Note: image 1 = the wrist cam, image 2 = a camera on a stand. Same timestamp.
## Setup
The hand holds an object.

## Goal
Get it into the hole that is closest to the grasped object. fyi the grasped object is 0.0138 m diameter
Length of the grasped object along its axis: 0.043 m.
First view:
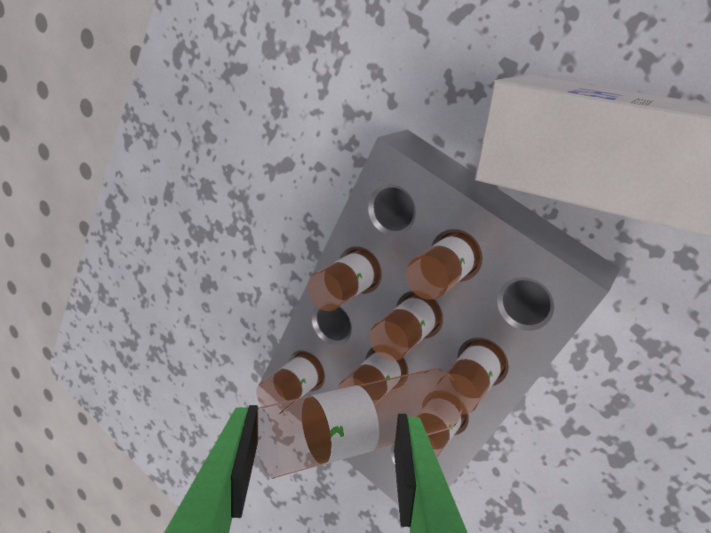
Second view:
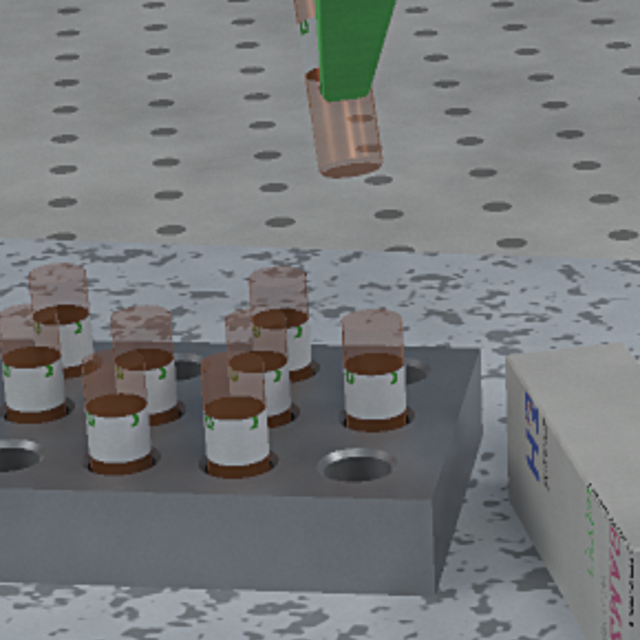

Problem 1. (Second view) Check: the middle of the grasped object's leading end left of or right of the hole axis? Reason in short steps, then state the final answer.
Tip at (351, 170), hole at (357, 464)
Gap along the axis ≈ 67.9 mm
Pushed straight in, it lands at (365, 463)
Its miss has a component of 8.4 px right
Scale that way ≈ 4.53 px/mm
Offset = 8.4 / 4.53 = 1.9 mm
So: right

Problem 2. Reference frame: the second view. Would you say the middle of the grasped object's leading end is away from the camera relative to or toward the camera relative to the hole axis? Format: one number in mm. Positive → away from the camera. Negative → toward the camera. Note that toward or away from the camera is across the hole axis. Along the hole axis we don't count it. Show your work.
The second view: tip at (351, 170), hole at (357, 464)
The first view: tip at (444, 397), hole at (525, 304)
Let g be the gap along the axis, d the offset away from the second view's camera, and s the offset to the right in the second view
s ≈ 1.8 mm
In the second view it looks 62.0 mm out along the axis: 0.91 g + 0.41 d = 62.0
In the first view it looks -1.0 mm across the axis (right is positive): -0.98 d - 0.22 s = -1.0
Solving: g = 67.9 mm, d = 0.6 mm
So: 0.6

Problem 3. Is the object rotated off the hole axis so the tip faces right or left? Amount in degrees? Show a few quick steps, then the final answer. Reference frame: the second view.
Tip at (351, 170)
10 mm back along its center line: (344, 124)
If it were straight, that would be at (349, 125)
The difference has a component of 4.5 px left
At about 4.75 px/mm, that's 4.5 / 4.75 = 0.9 mm
Its back end leans asin(0.9 / 10) = 5° that way, so its tip points right
So: 5° right

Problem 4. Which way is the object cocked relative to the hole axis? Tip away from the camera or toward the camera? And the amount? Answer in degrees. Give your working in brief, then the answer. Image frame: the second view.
If it were straight, the object would be seen about 72° from end-on
It's seen about 103° from end-on
Its back end leans 103 - 72 = 31° away from the camera, so its tip points toward the camera
So: 31° toward
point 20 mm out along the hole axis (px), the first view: (506, 327)
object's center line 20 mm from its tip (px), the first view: (368, 416)
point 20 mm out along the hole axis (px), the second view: (353, 381)
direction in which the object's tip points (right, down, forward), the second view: [0.14, 0.98, -0.12]
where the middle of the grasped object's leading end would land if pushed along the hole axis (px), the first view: (525, 298)
